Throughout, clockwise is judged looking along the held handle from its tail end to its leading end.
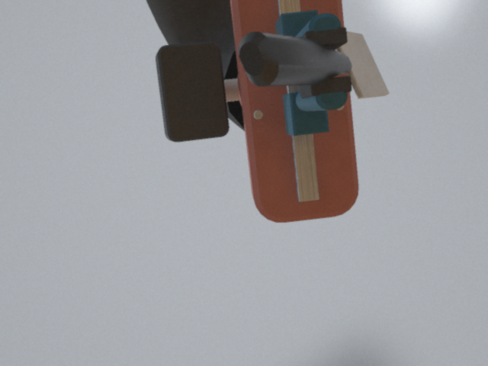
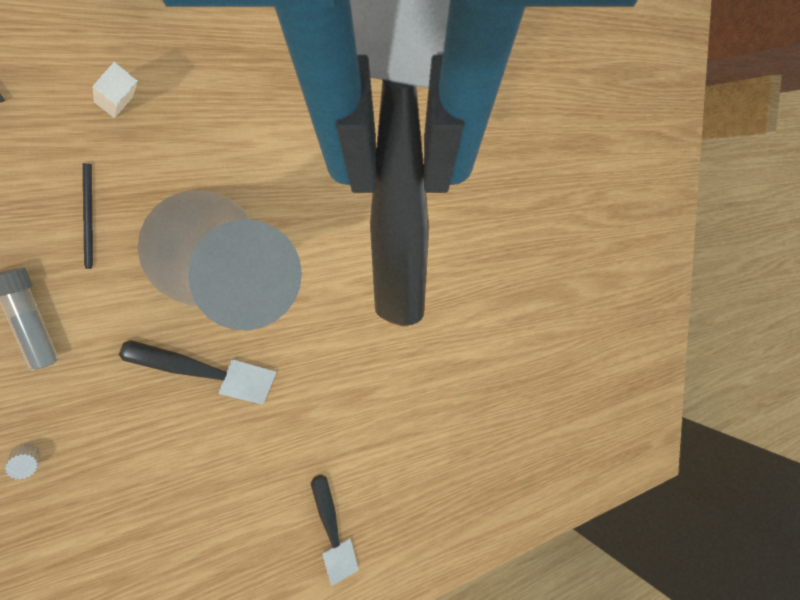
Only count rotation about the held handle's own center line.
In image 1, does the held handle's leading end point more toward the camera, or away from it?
Toward
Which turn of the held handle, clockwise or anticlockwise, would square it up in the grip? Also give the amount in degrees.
Anticlockwise, 20 deg
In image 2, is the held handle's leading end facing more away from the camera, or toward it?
Away
